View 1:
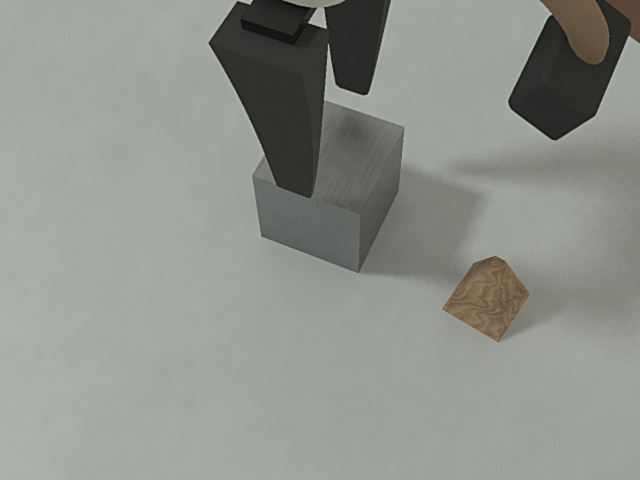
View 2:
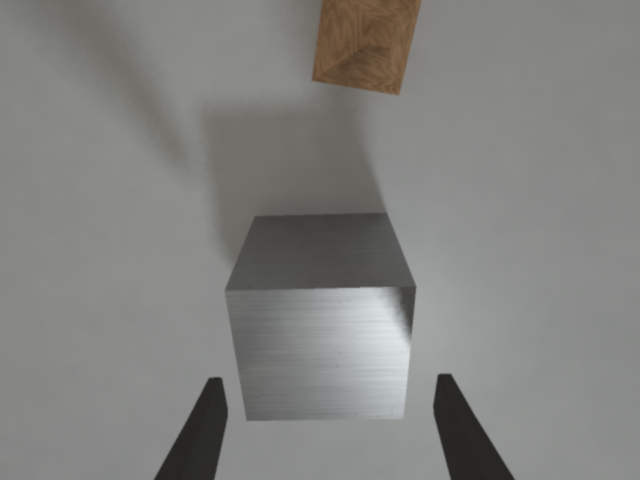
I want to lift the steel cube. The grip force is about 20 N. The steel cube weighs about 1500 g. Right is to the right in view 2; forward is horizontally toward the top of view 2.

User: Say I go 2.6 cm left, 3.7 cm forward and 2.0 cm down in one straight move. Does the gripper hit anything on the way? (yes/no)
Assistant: yes
